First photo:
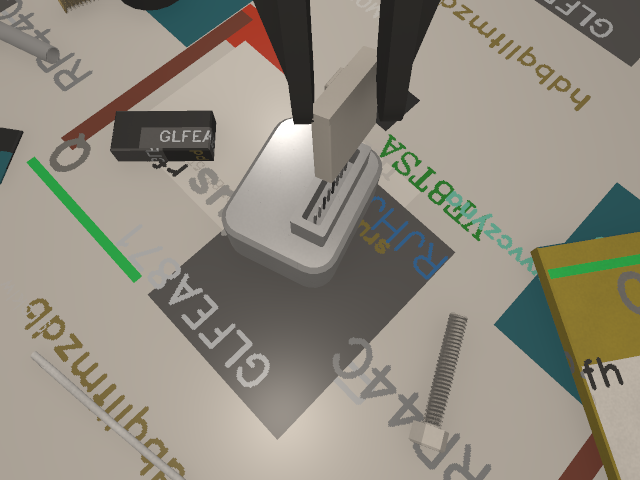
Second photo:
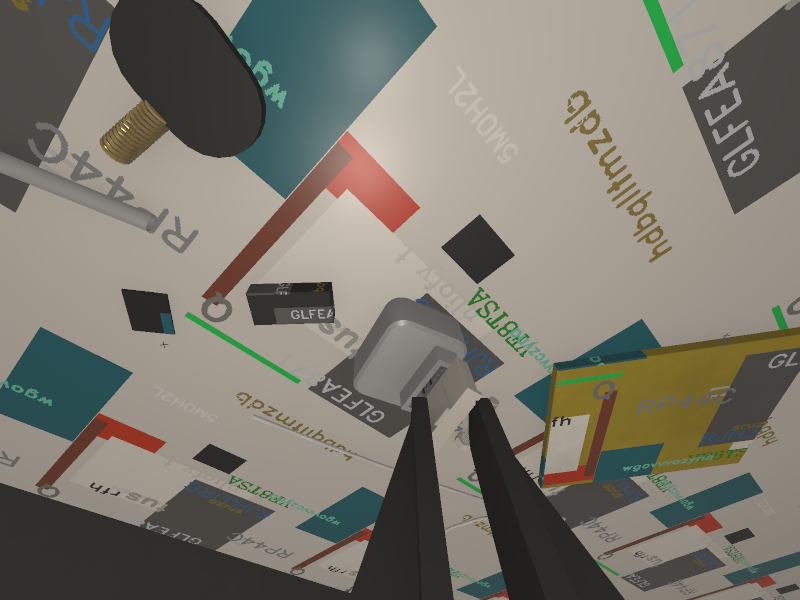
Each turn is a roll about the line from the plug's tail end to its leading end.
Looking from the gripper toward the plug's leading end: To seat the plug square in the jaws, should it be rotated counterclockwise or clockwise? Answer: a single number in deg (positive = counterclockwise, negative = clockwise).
31
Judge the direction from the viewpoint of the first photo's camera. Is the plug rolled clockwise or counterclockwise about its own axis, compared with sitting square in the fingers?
Clockwise
